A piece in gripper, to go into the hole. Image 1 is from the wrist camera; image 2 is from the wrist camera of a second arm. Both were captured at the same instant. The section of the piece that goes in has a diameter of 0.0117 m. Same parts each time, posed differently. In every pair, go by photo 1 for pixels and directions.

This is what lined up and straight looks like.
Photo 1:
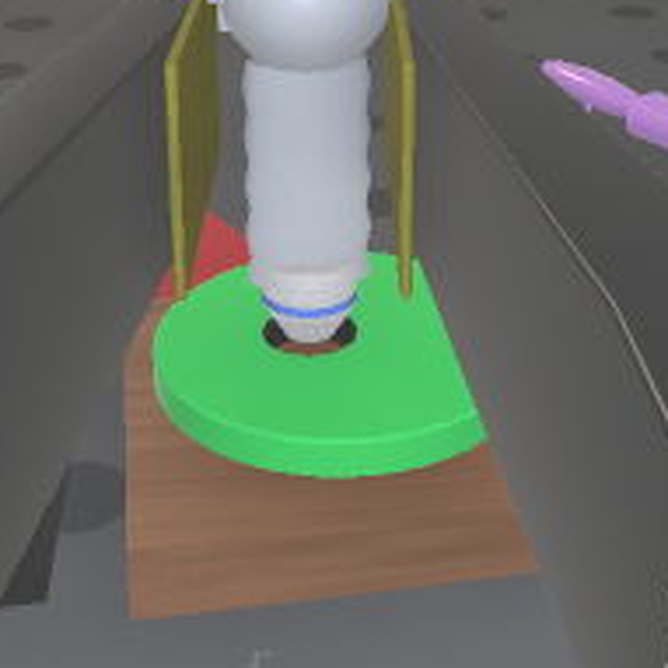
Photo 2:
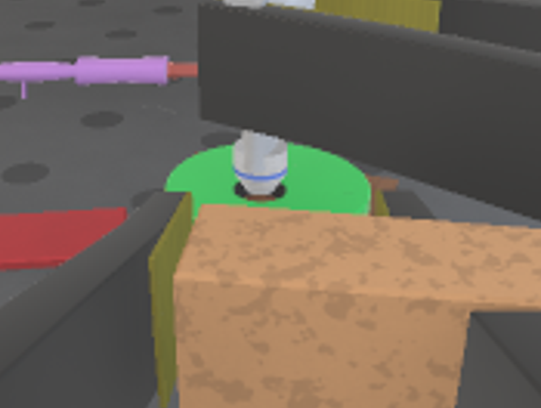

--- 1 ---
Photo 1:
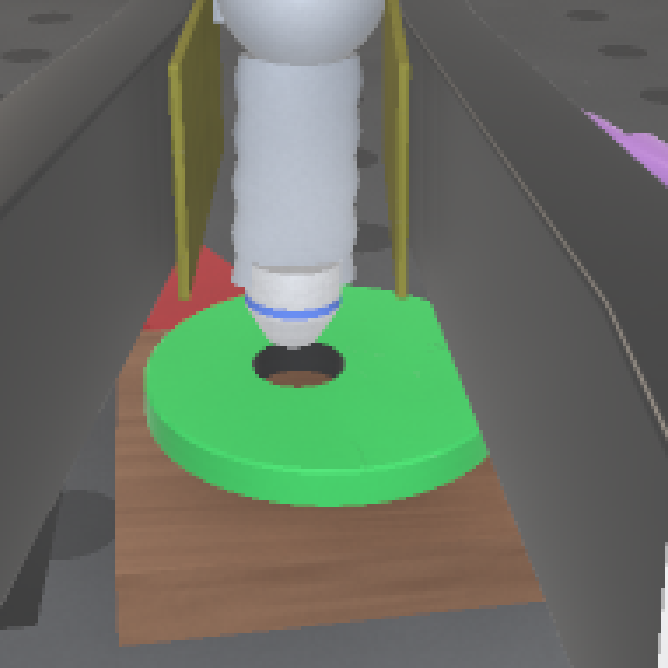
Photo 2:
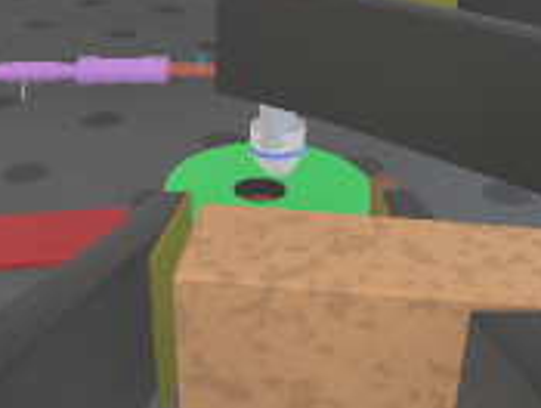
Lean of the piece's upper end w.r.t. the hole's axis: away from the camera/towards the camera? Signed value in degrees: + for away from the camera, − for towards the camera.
2.5

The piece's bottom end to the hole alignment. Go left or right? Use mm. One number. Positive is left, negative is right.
-0.8

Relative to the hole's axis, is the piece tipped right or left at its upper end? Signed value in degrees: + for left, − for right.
-1.4

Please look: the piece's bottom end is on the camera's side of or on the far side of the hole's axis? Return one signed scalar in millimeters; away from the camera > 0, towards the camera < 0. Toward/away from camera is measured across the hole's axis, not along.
-4.4

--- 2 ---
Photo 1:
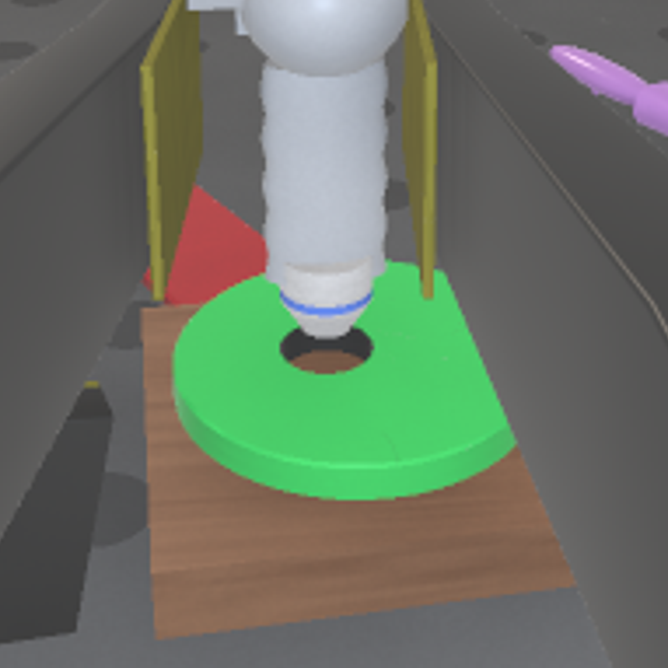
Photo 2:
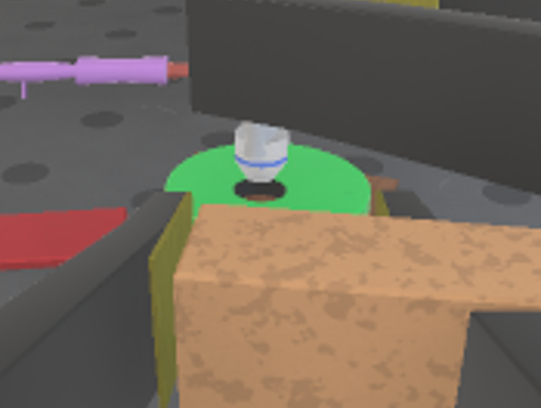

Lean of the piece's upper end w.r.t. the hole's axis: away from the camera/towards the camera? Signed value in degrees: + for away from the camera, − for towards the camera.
0.0

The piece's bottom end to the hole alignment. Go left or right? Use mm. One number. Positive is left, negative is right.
0.0

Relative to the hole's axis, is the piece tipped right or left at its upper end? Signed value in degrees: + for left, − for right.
-0.1

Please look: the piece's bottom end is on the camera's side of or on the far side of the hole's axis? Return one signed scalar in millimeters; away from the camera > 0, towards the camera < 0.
-0.1
